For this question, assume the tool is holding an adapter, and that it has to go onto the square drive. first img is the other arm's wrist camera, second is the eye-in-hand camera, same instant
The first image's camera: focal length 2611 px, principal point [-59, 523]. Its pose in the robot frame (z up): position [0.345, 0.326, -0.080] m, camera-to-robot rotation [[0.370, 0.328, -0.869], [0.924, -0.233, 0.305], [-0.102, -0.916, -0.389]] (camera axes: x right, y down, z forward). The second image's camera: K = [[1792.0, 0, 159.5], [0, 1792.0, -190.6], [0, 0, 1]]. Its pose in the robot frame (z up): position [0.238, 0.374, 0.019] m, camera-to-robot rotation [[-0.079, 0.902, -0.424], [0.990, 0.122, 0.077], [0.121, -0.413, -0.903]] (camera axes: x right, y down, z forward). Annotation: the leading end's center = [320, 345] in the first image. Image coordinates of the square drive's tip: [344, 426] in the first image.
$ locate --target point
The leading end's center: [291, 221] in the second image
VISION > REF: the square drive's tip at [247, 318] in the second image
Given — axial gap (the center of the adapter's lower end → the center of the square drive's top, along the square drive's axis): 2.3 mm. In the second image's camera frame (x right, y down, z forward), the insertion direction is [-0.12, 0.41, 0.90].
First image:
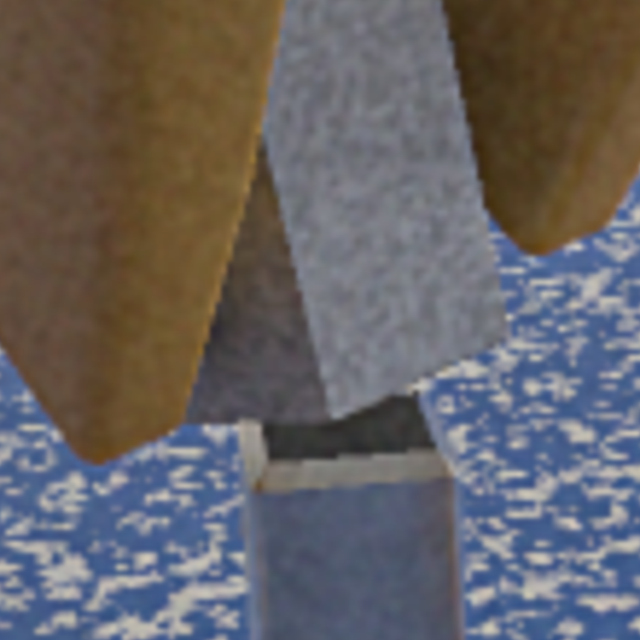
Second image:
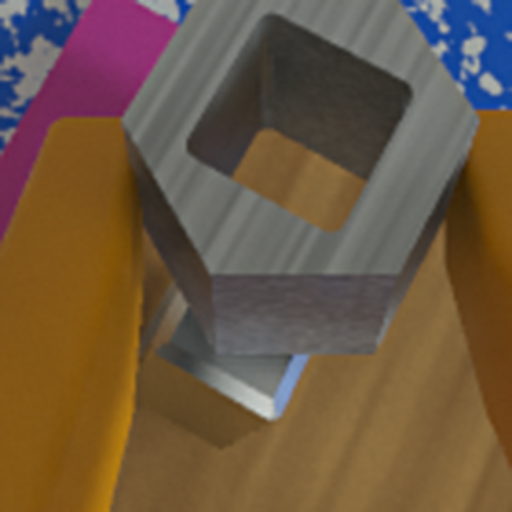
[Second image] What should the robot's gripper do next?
Tilt the adapter's back end 9 degrees right and 4 degrees down in the image, pivoting on its leading end. Roll it 3 degrees counterclockwise, as seen from its back end. Move the adapter 0.38 cm left and 0.80 cm down in the image. Then slide it straight on.
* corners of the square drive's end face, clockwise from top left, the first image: [251, 403], [418, 389], [442, 450], [265, 465]
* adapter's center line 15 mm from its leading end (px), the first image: [267, 126]
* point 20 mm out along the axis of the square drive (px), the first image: [329, 110]
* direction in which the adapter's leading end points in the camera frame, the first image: [0.28, 0.88, 0.39]
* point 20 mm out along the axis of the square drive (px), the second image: [289, 277]
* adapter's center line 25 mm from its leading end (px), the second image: [299, 131]
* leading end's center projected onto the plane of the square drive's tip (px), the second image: [286, 227]
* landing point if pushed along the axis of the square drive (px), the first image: [321, 378]
